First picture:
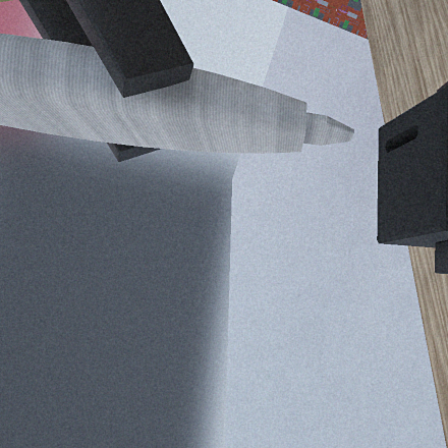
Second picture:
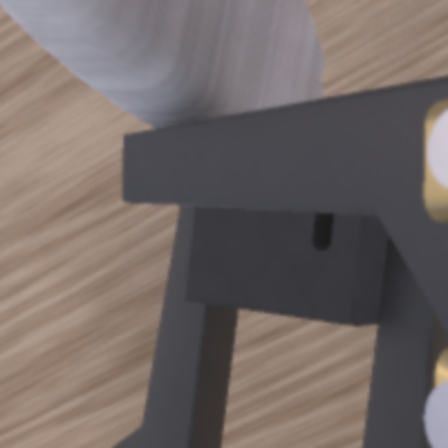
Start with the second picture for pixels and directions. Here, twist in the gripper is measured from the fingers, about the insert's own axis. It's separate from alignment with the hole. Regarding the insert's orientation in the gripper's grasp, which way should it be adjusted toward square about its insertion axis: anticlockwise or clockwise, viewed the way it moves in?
Anticlockwise
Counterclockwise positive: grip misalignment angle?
-4°
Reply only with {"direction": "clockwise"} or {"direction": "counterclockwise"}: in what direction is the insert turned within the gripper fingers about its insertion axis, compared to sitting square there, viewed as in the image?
{"direction": "clockwise"}
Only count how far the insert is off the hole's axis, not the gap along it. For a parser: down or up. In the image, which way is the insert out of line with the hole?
up
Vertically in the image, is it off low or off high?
High
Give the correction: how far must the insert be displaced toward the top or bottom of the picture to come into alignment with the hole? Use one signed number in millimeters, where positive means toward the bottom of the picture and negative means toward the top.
+7 mm
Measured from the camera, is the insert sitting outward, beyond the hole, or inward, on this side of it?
Inward
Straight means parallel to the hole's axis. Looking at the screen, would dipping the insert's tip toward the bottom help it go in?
No
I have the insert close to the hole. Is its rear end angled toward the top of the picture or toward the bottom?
Top
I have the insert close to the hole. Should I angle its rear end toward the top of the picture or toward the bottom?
Bottom
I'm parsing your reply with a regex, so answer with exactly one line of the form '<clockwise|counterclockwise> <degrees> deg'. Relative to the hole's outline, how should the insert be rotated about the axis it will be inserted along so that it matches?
clockwise 2 deg
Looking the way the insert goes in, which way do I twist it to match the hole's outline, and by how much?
Clockwise, 2°
